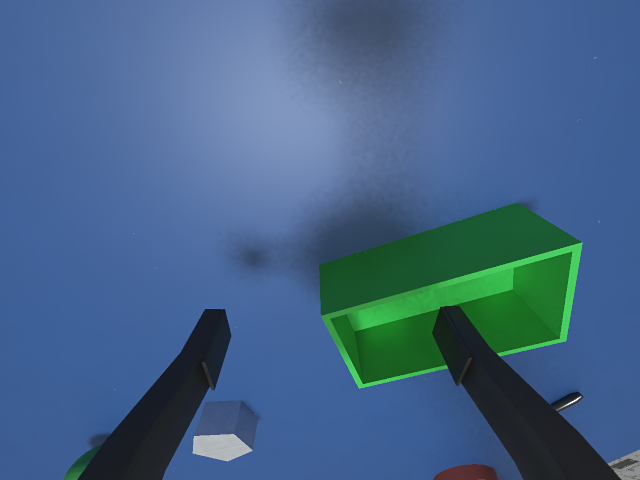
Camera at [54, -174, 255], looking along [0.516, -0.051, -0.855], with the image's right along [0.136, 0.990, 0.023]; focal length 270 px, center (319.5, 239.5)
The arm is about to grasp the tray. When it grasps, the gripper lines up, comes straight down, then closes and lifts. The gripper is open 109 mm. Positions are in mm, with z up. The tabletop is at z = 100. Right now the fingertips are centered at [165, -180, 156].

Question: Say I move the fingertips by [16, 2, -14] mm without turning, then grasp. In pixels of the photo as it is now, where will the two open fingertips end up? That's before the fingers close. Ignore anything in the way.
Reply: [247, 321] and [428, 319]

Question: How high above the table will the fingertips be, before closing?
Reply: 42 mm

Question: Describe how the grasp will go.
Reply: It's held firmly, and lifts cleanly.
